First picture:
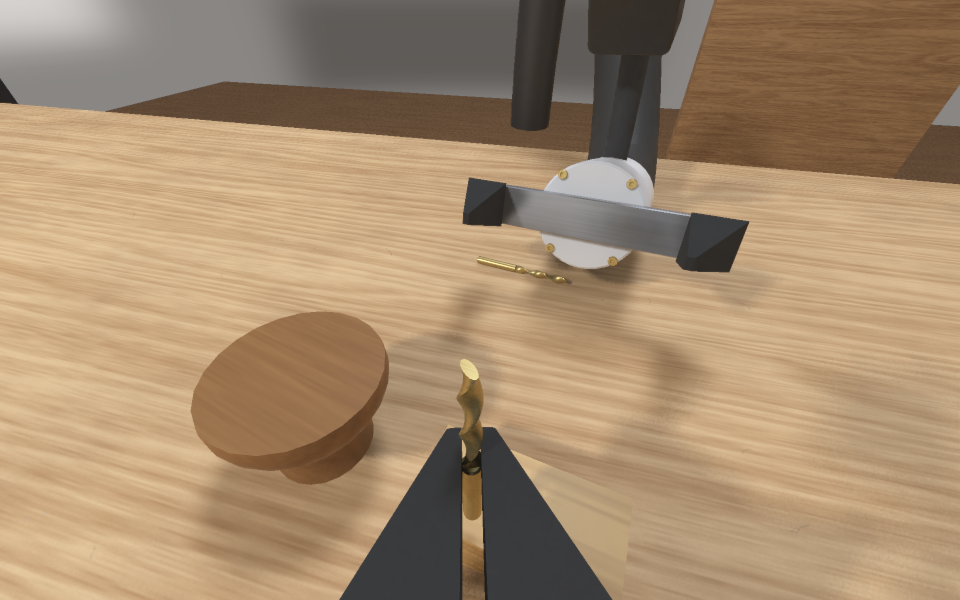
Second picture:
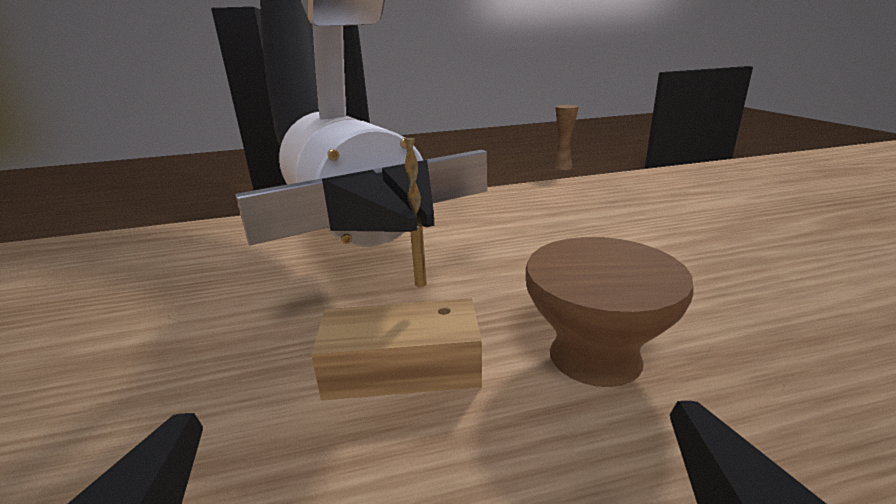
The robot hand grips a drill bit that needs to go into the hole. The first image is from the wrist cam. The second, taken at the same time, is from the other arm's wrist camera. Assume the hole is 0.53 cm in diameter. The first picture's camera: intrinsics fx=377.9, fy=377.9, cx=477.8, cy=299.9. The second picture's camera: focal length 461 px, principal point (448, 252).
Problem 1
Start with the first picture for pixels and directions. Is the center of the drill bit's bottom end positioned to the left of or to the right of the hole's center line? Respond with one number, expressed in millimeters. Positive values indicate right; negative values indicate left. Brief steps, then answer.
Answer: Lower end at (472, 511), hole at (451, 500)
Gap along the axis ≈ 10.8 mm
Pushed straight in, it lands at (472, 526)
Its miss has a component of 19.3 px right
Scale that way ≈ 3.37 px/mm
Offset = 19.3 / 3.37 = 5.7 mm
=> +5.7
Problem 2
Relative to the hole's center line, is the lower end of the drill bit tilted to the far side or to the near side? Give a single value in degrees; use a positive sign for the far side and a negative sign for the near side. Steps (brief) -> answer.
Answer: Lower end at (472, 511)
50 mm back along its center line: (470, 405)
If it were straight, that would be at (470, 401)
The difference has a component of 3.7 px to the near side
At about 4.54 px/mm, that's 3.7 / 4.54 = 0.8 mm
Its rear end leans asin(0.8 / 50) = 1° that way, so its lower end points to the far side
=> +1
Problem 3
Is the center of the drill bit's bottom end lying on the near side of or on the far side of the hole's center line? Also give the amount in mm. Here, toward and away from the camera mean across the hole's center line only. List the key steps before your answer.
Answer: The first picture: lower end at (472, 511), hole at (451, 500)
The second picture: lower end at (420, 285), hole at (443, 310)
Let g be the gap along the axis, d the offset away from the first picture's camera, and s the offset to the right in the first picture
s ≈ 5.7 mm
In the first picture it looks -3.4 mm out along the axis: 0.38 g + 0.92 d - 0.05 s = -3.4
In the second picture it looks 11.1 mm out along the axis: 0.84 g - 0.47 d - 0.28 s = 11.1
Solving: g = 10.7 mm, d = -7.8 mm
=> 7.8 mm to the near side
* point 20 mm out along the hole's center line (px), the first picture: (448, 468)
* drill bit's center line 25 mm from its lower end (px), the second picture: (416, 229)
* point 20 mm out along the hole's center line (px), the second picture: (441, 268)
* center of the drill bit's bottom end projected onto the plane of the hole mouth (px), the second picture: (422, 306)
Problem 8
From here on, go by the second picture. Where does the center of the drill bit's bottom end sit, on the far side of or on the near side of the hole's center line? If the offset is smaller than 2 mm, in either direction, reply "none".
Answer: far side
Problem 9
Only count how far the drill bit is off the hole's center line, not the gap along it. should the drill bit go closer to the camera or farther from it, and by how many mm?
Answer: closer to the camera, 4.0 mm
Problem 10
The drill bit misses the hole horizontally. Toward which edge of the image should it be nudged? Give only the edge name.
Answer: right
